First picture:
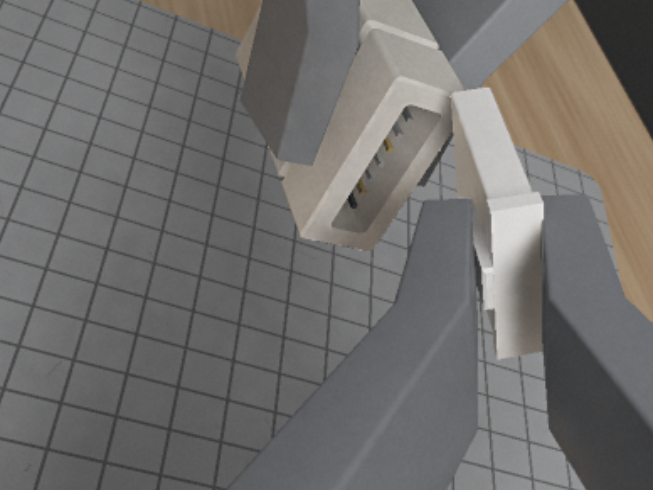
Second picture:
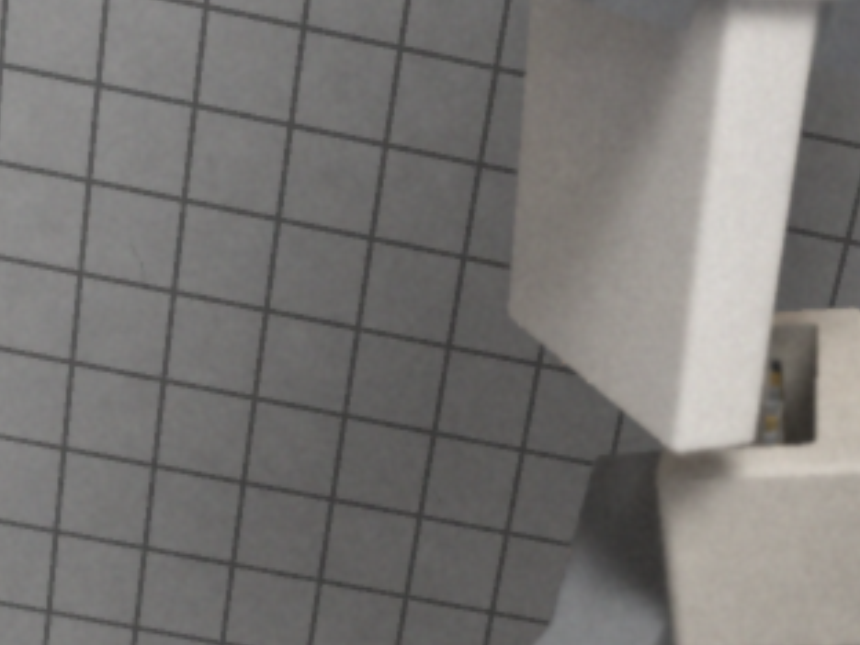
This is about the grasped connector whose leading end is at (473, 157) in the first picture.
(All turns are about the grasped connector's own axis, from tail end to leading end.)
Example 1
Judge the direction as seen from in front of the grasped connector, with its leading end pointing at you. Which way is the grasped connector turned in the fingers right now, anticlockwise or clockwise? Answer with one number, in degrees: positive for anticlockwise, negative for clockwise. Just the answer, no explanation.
0
